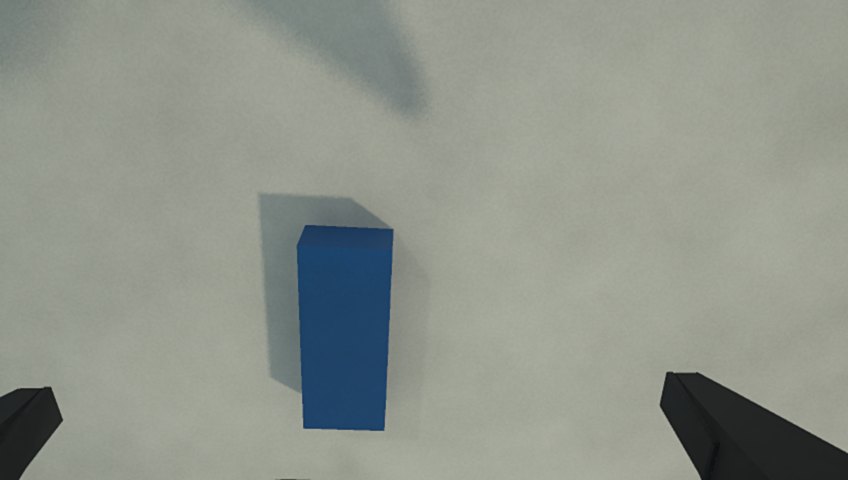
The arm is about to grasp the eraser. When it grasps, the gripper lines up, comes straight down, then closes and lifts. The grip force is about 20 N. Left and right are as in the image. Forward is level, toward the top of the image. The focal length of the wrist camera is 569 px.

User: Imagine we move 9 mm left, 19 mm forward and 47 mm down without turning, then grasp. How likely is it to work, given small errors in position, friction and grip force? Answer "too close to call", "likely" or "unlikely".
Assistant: unlikely

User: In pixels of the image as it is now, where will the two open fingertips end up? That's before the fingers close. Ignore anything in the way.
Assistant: (106, 206) and (560, 197)

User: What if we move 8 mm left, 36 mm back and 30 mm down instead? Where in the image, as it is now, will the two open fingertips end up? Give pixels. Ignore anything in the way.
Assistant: (130, 433) and (561, 423)

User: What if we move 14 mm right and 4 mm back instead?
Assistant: (141, 417) and (733, 402)

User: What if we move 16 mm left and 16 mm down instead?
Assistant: (24, 351) and (557, 339)

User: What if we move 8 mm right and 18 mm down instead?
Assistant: (142, 344) and (664, 332)

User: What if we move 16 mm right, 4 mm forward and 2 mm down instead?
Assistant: (145, 376) and (746, 362)
